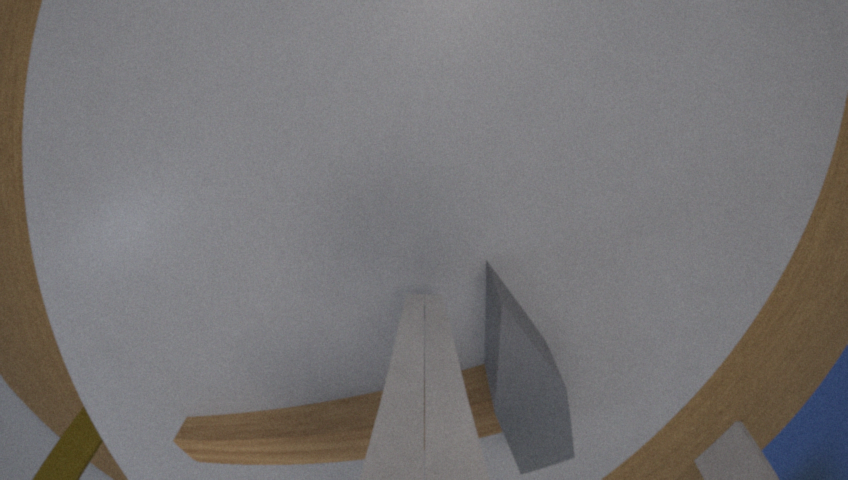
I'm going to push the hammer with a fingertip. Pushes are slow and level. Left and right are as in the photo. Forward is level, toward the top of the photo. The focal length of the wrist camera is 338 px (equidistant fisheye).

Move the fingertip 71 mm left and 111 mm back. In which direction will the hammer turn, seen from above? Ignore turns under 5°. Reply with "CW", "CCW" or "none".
CCW
